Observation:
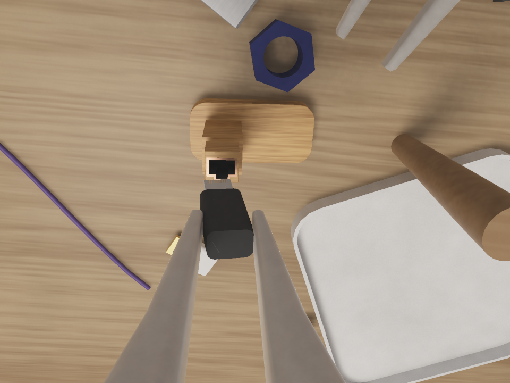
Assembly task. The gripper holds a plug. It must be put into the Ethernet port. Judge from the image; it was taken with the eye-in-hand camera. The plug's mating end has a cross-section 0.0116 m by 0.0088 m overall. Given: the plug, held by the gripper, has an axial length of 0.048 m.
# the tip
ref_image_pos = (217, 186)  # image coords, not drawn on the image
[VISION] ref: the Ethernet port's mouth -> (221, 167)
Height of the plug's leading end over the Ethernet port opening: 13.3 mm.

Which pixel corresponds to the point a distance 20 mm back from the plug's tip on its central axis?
(221, 206)
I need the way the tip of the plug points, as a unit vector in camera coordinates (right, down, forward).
[-0.17, -0.43, 0.89]
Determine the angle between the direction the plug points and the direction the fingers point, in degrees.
7
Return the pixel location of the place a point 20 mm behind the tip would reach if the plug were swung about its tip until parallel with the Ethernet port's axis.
(215, 205)
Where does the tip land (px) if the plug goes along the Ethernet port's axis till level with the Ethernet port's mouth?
(217, 175)
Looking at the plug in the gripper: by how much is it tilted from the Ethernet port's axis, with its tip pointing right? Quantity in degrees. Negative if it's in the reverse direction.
-7
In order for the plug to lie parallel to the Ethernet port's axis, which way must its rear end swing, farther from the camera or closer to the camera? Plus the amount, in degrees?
1° closer
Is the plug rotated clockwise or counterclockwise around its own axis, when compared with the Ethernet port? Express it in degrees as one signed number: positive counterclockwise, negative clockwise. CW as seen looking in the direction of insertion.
0
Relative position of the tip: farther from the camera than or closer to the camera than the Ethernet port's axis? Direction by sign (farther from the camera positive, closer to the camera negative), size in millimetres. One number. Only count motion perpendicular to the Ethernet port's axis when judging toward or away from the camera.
4.0
